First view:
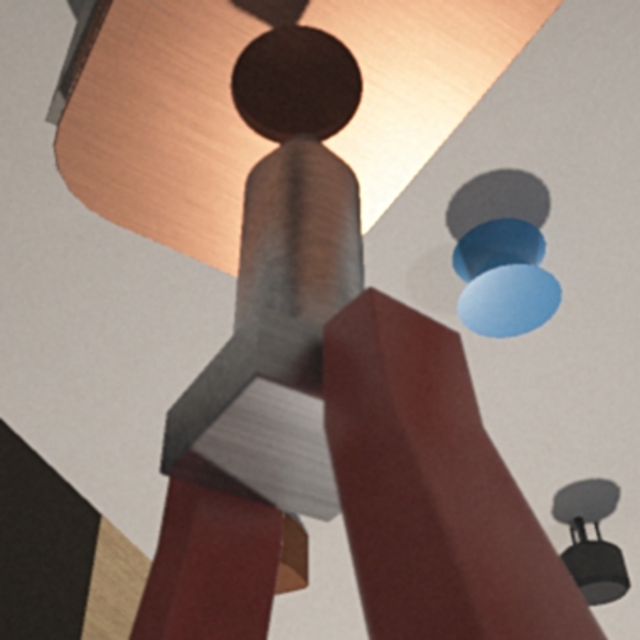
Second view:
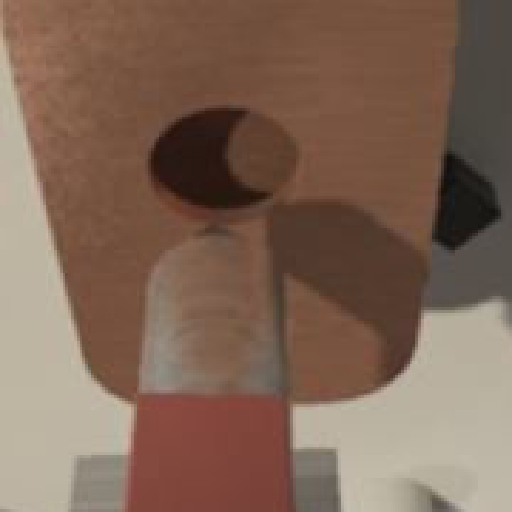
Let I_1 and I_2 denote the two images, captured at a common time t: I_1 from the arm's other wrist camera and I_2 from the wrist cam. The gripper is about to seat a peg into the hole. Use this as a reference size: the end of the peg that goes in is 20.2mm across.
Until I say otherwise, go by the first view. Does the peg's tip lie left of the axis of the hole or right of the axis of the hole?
Right
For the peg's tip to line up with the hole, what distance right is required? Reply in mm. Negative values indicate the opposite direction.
-1
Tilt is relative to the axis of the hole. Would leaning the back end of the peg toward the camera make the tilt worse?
No
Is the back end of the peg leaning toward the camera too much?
No
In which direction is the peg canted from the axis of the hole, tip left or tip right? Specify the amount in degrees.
1° right
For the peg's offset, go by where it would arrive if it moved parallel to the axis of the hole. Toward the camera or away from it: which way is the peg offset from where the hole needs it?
Away
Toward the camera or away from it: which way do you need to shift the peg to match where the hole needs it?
Toward
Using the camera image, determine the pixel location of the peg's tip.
(303, 147)
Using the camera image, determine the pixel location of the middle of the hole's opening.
(297, 89)
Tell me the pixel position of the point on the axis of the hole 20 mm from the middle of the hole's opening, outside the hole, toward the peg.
(297, 152)
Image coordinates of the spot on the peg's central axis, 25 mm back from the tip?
(301, 247)
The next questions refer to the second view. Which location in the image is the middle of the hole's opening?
(224, 168)
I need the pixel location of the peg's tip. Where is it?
(218, 239)
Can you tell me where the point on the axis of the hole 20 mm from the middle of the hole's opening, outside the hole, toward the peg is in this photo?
(227, 249)
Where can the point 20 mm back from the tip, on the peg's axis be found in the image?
(216, 327)
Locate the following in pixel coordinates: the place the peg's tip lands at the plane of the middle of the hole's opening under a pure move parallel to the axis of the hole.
(216, 169)
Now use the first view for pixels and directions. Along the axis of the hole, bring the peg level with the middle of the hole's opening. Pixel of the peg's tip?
(303, 93)
